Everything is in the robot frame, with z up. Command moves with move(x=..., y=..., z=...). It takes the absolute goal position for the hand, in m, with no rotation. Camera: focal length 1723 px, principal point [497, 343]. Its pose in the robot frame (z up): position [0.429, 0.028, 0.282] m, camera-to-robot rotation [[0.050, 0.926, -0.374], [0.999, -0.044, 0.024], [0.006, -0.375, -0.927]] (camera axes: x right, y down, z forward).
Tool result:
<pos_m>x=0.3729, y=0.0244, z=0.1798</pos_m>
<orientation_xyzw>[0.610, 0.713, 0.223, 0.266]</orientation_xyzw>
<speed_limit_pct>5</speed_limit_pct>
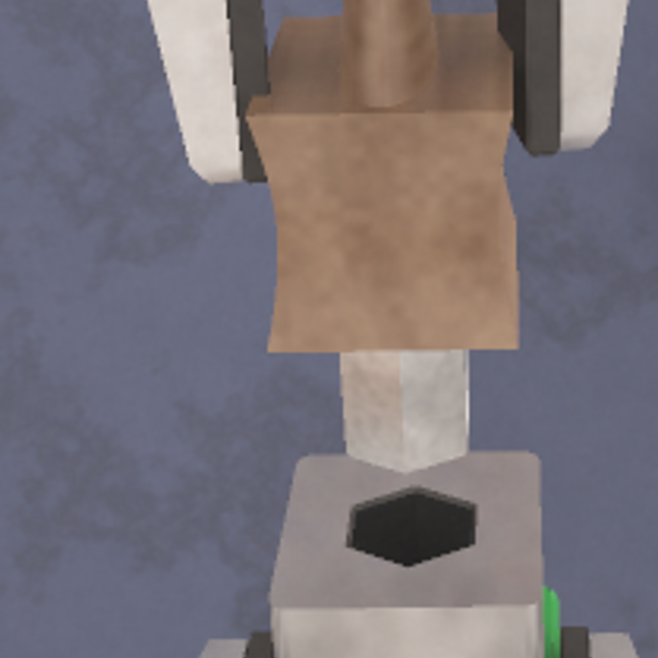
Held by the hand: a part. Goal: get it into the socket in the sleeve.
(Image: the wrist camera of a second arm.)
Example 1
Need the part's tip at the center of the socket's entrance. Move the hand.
move(x=0.3768, y=0.0241, z=0.1705)
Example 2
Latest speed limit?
5%
